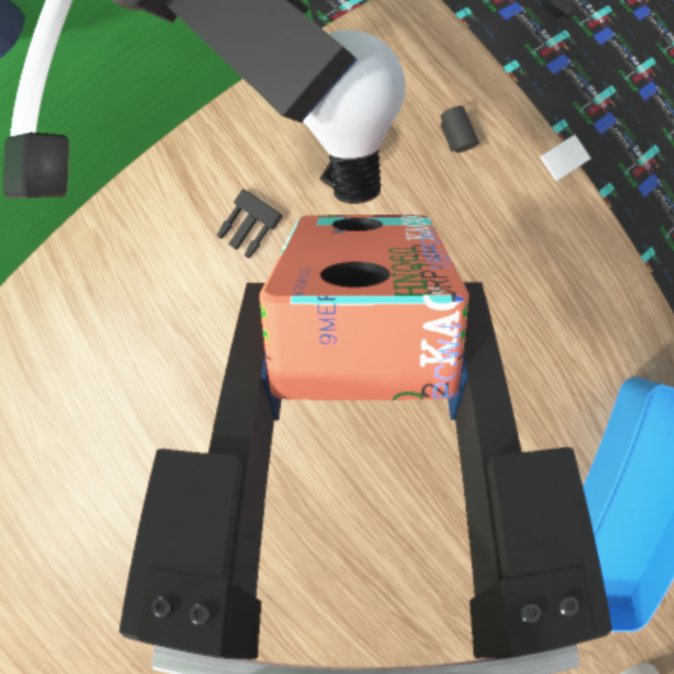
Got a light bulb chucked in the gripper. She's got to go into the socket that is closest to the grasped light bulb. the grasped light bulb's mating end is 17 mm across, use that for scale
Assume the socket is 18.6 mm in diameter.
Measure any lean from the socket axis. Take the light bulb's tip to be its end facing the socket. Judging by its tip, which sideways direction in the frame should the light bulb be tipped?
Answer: Left
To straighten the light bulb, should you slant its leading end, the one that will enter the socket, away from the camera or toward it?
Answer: toward
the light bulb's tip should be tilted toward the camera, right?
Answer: yes
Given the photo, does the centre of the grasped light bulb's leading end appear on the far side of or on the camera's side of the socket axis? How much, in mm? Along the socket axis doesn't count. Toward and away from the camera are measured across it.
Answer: 4.6 mm to the camera's side
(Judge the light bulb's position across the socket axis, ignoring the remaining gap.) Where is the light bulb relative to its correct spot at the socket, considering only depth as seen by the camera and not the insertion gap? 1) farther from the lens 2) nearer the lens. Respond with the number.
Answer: 2
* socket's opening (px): x=357, y=224
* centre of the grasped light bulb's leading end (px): x=357, y=192
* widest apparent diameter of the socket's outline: 51 px
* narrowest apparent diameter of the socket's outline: 14 px
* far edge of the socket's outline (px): x=357, y=217
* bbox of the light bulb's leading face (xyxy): [335, 182, 379, 203]
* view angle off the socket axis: 74°
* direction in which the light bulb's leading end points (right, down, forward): [0.07, 0.80, 0.59]
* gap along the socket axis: 12.5 mm
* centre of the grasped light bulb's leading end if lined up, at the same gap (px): x=357, y=190
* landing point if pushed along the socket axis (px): x=357, y=227
